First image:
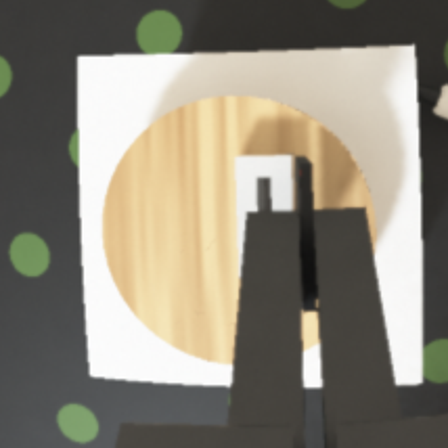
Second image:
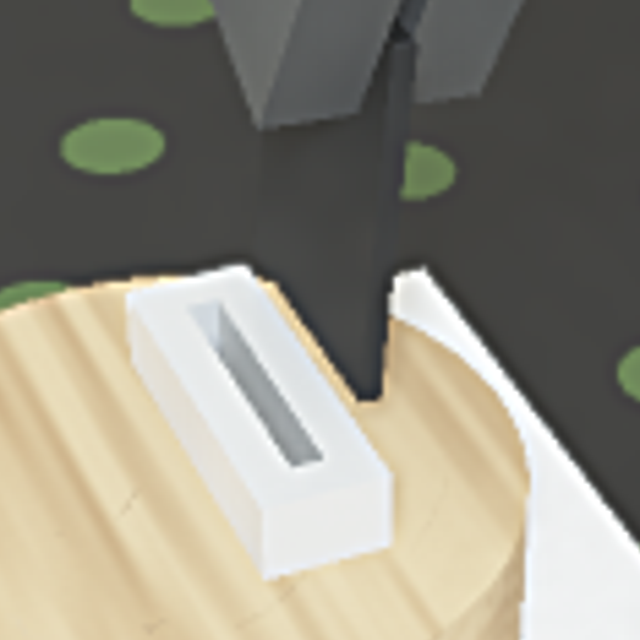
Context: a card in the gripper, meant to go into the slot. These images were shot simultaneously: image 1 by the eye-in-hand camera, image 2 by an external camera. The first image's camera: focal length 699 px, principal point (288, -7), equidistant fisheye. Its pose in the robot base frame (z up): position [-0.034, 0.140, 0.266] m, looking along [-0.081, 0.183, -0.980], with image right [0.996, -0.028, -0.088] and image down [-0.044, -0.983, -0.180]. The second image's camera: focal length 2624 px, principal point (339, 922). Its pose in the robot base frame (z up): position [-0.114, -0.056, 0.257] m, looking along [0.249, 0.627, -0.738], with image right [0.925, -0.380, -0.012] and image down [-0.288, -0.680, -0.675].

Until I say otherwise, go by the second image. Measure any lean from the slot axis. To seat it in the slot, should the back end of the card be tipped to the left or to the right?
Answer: left
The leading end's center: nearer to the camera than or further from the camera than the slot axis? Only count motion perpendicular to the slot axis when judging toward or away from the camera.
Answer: further
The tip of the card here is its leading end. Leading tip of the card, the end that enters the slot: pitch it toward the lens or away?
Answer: Away
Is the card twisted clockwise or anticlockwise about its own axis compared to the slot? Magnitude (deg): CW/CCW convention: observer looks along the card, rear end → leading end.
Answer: 0°
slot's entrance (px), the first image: (265, 237)
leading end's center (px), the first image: (301, 215)
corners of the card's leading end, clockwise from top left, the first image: (294, 156), (305, 156), (308, 272), (298, 273)
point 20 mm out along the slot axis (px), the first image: (251, 255)
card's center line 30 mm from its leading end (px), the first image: (307, 237)
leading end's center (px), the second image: (315, 327)
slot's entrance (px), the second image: (253, 380)
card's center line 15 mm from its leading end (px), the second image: (328, 170)
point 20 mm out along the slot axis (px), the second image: (244, 172)
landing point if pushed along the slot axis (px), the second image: (315, 331)
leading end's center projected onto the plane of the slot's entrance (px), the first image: (301, 214)
